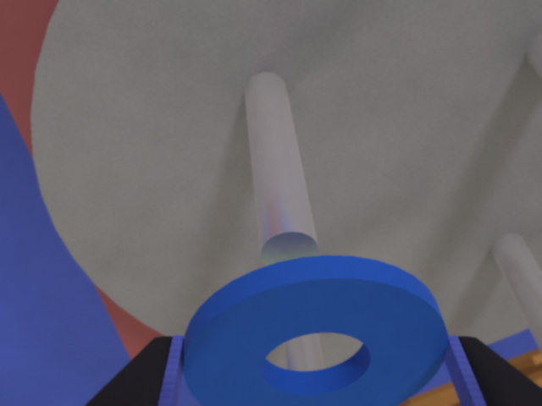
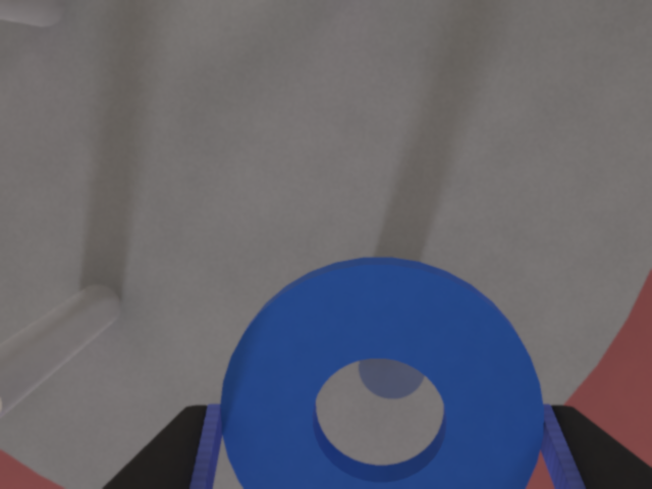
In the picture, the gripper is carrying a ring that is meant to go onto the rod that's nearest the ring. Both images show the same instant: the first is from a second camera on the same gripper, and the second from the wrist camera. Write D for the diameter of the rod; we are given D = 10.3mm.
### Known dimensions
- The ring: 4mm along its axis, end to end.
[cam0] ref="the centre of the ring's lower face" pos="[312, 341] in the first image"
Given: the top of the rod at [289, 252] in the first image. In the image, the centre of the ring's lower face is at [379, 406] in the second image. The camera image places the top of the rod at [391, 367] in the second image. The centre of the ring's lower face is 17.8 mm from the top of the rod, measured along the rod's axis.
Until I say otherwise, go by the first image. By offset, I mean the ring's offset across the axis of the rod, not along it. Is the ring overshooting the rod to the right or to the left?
right

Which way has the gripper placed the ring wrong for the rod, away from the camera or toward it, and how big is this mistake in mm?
Away from the camera, 1.9 mm.

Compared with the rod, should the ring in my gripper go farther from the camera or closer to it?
It should go closer to the camera.

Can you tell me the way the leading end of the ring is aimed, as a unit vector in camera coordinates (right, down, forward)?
[-0.09, -0.67, 0.74]

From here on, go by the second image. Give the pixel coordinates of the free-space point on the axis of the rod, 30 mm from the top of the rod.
[393, 466]

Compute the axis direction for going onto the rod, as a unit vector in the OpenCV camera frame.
[0.08, -0.21, 0.97]

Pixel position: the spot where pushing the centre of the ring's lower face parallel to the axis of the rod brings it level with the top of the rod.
[380, 357]

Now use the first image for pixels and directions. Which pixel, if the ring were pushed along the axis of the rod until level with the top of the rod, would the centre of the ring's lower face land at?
[299, 258]
